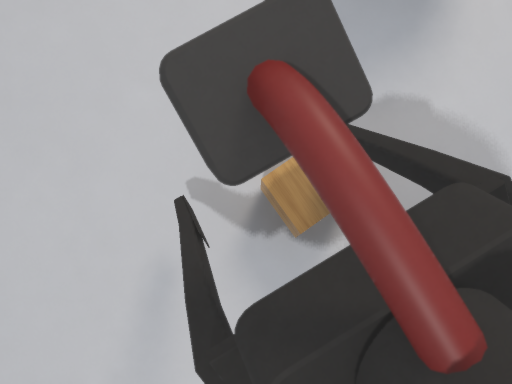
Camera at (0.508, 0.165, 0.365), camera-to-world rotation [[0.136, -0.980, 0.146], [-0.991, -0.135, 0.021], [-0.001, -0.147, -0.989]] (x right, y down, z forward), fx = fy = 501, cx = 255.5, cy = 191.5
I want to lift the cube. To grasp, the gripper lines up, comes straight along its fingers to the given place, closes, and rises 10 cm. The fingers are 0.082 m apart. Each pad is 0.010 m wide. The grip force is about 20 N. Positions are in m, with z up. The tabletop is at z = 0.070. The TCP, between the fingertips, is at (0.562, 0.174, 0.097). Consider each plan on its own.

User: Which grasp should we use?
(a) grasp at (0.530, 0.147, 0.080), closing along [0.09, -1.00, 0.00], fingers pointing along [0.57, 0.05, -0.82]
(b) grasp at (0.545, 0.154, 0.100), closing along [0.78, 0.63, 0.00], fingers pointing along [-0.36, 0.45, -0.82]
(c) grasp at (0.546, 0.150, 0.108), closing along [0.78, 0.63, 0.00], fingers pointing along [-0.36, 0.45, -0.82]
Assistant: (b)

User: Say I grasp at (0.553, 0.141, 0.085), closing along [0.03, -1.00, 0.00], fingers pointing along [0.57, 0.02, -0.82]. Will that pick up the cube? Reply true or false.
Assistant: true

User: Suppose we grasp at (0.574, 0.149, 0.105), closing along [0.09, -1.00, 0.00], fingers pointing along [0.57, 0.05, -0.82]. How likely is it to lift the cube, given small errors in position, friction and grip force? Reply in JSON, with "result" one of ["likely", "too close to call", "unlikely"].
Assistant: {"result": "unlikely"}

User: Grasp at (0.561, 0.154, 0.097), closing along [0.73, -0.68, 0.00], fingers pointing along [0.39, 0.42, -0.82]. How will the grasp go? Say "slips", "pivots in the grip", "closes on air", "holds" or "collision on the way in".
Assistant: holds

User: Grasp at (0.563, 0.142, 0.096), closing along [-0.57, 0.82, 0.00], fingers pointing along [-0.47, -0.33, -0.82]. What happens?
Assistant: It's held firmly, and lifts cleanly.

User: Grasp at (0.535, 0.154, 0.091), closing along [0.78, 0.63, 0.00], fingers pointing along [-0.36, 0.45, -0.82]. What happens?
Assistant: It's held firmly, and lifts cleanly.

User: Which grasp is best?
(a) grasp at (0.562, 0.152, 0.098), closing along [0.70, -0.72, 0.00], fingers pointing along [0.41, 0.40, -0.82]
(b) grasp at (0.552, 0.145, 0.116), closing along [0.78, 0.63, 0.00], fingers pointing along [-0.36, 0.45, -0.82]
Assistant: (a)
